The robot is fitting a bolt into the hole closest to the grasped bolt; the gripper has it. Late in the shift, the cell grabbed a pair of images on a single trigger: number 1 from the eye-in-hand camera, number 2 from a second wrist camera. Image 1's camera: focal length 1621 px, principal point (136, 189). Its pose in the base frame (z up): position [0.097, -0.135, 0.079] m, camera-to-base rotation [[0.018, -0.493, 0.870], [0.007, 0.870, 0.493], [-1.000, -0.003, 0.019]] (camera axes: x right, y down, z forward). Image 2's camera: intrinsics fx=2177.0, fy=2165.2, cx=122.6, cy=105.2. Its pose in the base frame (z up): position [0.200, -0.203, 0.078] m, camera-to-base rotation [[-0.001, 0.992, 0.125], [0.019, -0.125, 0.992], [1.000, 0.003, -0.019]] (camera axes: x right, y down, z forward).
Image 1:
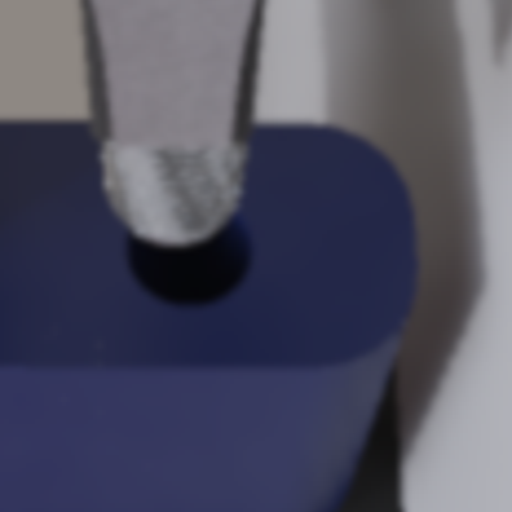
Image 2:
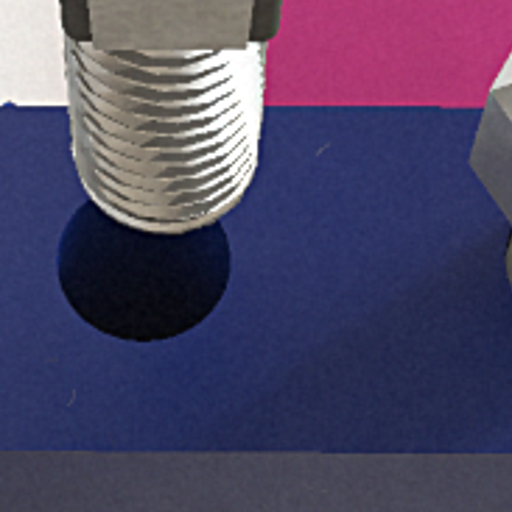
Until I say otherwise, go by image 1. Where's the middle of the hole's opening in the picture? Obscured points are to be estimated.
(189, 248)
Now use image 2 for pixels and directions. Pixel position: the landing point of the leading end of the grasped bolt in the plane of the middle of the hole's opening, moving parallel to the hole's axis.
(164, 248)
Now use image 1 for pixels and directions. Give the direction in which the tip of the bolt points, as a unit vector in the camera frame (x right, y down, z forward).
[0.01, 0.42, 0.91]
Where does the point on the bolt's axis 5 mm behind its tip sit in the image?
(175, 157)
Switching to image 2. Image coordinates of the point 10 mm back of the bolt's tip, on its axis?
(165, 77)
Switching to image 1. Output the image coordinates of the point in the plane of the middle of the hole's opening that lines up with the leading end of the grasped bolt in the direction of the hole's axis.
(173, 256)
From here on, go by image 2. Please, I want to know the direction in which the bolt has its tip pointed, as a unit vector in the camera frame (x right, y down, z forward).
[0.02, 0.48, 0.88]
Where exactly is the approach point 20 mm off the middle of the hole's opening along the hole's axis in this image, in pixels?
(141, 136)
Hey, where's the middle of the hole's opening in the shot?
(143, 260)
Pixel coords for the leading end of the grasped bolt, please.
(165, 153)
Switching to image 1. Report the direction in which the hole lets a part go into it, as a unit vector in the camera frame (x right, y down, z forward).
[0.02, 0.45, 0.89]
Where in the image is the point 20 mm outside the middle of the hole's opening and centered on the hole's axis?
(192, 150)
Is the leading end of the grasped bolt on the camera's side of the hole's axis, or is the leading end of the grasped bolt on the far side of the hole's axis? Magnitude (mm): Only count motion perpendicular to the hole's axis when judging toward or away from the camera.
0.9 mm to the camera's side
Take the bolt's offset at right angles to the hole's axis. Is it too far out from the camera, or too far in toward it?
Too far in toward the camera, 0.9 mm.
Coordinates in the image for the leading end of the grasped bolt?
(174, 182)
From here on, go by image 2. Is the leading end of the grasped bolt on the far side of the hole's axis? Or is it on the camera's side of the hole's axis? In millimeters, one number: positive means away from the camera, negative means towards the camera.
0.9
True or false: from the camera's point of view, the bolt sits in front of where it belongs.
False
